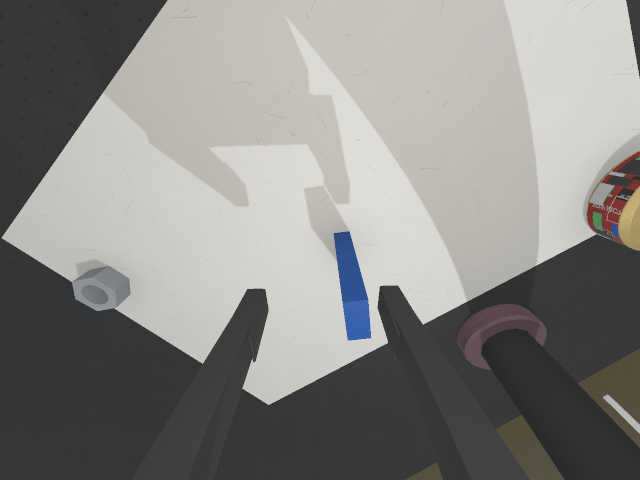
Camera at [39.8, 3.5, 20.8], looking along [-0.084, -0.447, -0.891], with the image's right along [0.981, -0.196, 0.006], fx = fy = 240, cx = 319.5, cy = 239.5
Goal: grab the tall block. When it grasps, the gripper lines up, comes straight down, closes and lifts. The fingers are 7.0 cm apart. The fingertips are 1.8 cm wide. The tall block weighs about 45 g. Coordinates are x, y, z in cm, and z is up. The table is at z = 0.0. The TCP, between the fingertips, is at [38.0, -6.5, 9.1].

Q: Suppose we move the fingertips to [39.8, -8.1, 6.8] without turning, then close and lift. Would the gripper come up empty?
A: No.

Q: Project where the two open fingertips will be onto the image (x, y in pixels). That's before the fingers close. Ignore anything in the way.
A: [303, 291] and [398, 289]

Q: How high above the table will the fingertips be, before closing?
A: 6.8 cm

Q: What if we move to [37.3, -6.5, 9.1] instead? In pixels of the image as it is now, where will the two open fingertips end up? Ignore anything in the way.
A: [255, 301] and [366, 298]

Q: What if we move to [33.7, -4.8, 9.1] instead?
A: [192, 290] and [306, 287]
